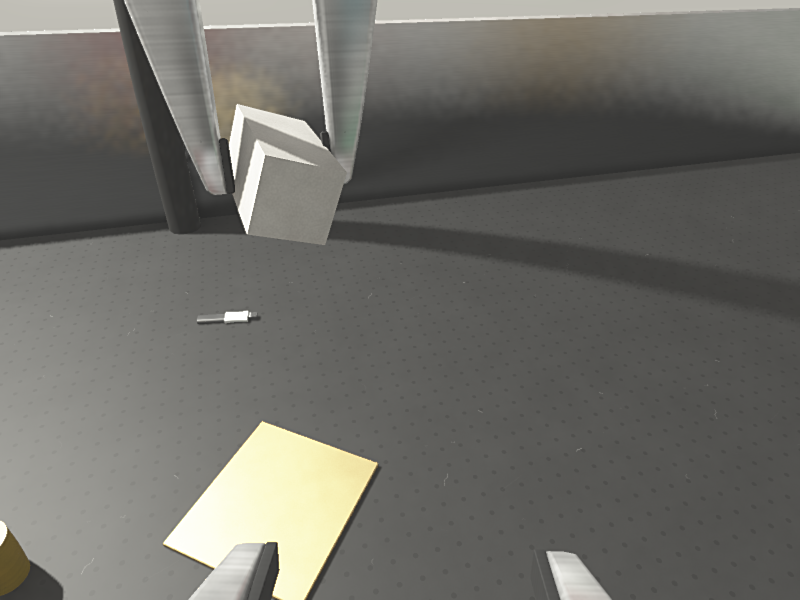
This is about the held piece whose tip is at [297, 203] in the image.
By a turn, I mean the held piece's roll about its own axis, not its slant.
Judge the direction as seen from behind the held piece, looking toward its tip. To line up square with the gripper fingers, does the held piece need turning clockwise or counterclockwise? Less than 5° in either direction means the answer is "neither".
clockwise

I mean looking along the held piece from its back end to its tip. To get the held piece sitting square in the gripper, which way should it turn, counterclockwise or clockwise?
clockwise
